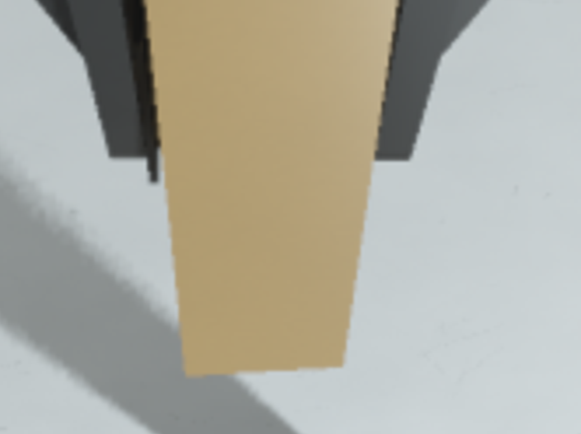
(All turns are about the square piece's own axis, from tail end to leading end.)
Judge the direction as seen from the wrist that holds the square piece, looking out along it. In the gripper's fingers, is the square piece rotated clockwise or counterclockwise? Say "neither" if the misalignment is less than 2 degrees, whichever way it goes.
Counterclockwise

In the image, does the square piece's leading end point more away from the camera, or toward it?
Away
